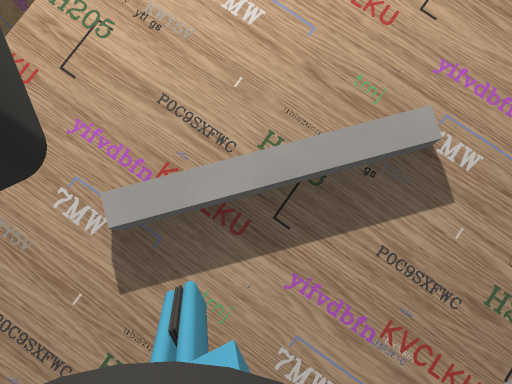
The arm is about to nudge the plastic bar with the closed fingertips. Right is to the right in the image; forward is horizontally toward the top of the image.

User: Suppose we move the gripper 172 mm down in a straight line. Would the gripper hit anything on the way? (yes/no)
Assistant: no
